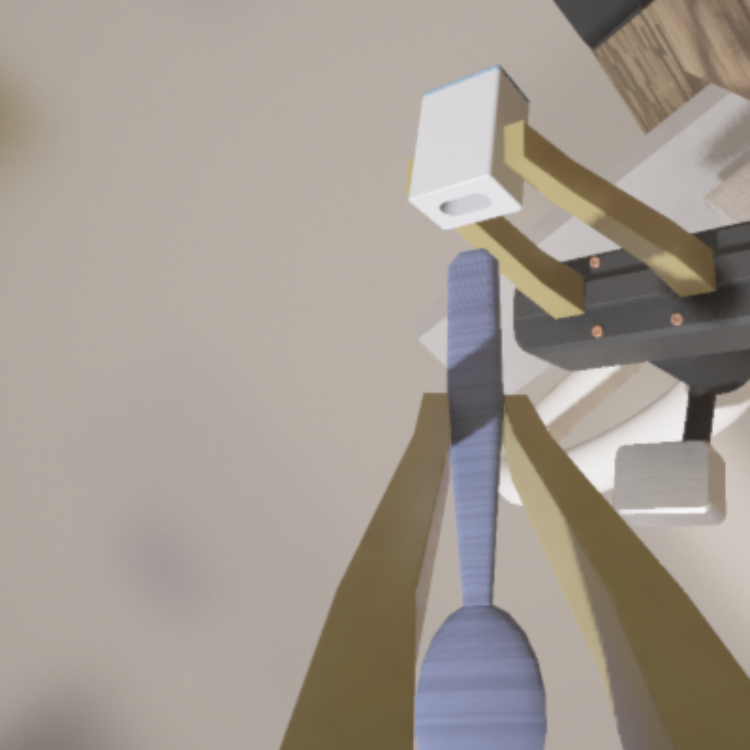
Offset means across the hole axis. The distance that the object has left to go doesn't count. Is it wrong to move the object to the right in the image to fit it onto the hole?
Yes
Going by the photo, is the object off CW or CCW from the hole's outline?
It's off 16° CW.
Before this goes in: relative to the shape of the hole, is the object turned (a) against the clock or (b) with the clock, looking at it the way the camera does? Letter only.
b
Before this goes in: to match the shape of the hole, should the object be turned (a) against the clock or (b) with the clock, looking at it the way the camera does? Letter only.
a
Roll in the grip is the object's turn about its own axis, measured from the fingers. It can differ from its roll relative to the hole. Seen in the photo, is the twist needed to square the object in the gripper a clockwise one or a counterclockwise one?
It's a clockwise twist.
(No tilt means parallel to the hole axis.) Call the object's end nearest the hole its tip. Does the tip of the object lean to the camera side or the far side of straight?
It leans to the far side, by 8°.
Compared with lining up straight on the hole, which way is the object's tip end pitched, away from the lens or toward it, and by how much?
Away from the lens, 8°
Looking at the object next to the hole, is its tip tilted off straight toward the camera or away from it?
Its tip is tilted off away from the camera.
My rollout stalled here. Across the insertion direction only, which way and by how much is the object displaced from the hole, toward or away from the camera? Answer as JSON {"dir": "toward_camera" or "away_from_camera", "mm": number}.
{"dir": "away_from_camera", "mm": 4.8}
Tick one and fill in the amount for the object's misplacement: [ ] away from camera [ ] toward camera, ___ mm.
Away from camera, 4.8 mm
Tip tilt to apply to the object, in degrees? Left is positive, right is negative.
-5°
